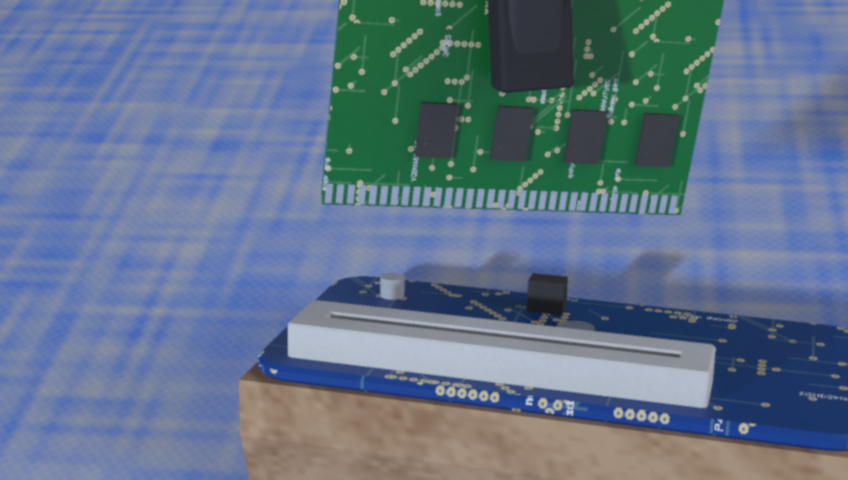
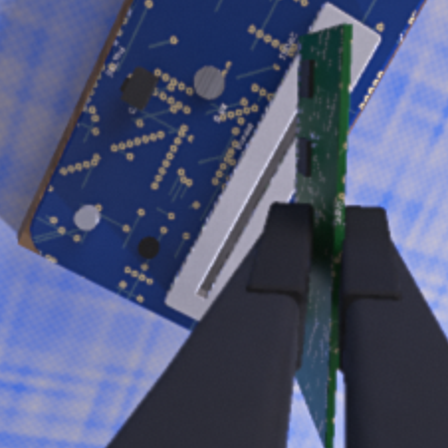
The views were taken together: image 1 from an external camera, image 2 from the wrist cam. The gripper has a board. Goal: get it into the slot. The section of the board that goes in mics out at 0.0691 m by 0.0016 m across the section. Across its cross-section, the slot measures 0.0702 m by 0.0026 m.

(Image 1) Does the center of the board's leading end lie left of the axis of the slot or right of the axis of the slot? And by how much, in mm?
Right, 0.5 mm
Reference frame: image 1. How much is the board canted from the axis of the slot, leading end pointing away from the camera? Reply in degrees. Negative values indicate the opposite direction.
5
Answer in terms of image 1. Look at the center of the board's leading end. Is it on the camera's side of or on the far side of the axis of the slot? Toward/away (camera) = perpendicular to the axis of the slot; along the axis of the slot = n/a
Camera's side
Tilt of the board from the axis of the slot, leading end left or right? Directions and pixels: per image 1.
Left
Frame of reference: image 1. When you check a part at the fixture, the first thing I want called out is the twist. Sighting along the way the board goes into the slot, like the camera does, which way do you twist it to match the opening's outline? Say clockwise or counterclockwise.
clockwise
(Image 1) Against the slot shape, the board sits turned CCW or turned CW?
CCW
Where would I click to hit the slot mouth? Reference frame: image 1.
(498, 333)
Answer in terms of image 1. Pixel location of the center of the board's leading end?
(505, 208)
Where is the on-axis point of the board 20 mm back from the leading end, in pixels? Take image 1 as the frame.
(521, 105)
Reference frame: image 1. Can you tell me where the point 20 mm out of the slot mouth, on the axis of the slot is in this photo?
(502, 236)
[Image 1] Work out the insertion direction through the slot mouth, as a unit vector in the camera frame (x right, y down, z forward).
[-0.02, 0.95, 0.30]
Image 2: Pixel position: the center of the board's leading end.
(297, 210)
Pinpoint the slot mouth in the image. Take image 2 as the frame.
(266, 177)
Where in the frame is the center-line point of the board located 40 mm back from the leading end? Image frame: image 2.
(334, 250)
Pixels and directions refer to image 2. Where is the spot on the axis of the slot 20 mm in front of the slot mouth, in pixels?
(266, 195)
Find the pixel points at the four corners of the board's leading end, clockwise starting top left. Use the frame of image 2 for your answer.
(298, 43), (306, 44), (297, 358), (289, 358)
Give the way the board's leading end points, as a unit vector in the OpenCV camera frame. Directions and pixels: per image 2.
[-0.16, -0.29, 0.94]
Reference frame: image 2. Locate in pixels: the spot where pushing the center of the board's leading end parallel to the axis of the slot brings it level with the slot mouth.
(293, 184)
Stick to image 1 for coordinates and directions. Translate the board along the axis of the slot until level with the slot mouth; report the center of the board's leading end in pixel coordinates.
(500, 346)
